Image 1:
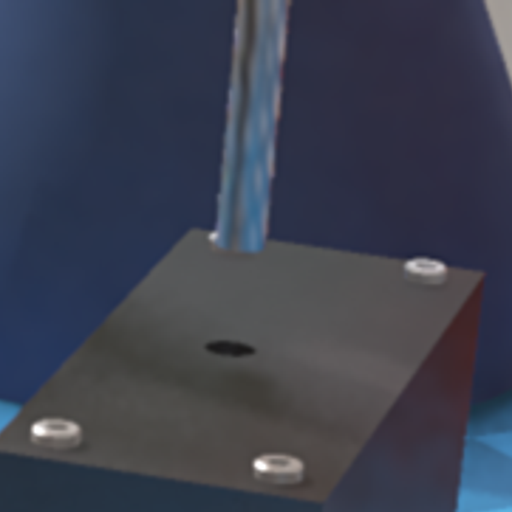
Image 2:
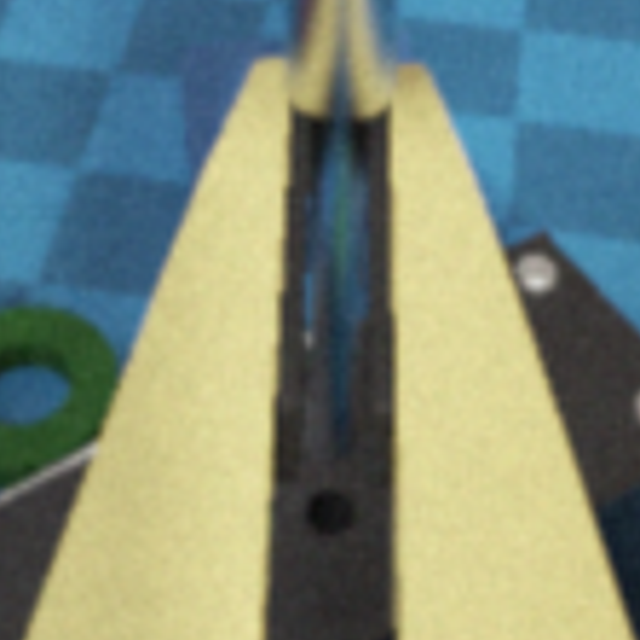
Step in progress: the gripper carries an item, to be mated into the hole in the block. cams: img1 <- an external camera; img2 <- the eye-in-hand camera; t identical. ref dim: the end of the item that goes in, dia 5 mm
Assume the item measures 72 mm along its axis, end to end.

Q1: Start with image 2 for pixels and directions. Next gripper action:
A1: It's lined up and straight, so push it straight in.
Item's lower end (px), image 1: [240, 244]
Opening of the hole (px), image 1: [230, 348]
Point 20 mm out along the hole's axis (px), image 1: [248, 156]
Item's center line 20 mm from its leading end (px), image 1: [259, 49]
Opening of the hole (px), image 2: [329, 512]
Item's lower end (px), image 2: [331, 438]
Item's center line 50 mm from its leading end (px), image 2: [341, 41]
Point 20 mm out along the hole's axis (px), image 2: [333, 374]
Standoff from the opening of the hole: 11 mm
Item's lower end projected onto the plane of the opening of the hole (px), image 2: [329, 512]
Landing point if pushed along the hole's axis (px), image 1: [230, 348]
